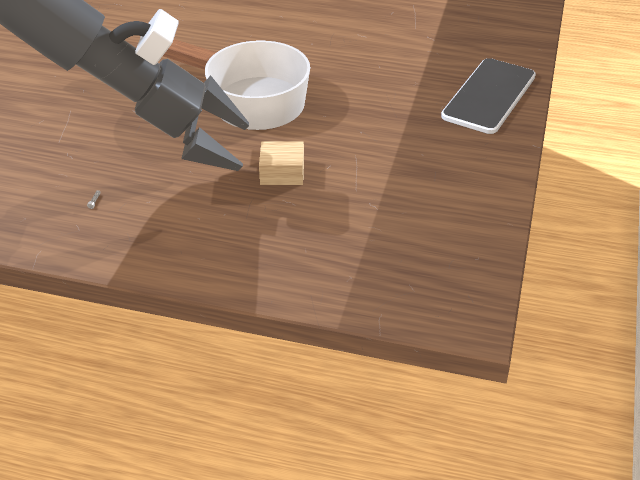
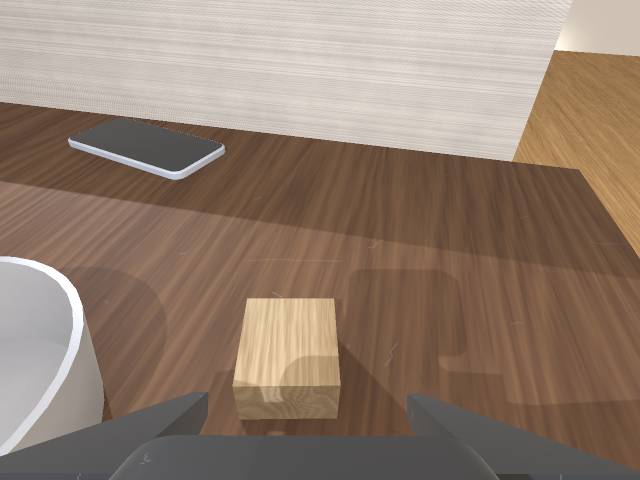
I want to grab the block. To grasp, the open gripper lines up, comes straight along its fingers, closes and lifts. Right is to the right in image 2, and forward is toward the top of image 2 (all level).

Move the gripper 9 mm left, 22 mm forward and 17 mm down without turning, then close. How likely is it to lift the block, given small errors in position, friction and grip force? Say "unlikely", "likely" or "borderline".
likely

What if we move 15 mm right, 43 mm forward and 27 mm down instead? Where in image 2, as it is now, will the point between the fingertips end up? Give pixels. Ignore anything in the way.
(340, 347)

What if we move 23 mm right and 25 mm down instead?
(366, 438)

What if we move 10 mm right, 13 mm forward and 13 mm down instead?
(333, 388)

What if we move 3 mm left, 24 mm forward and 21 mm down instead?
(303, 376)
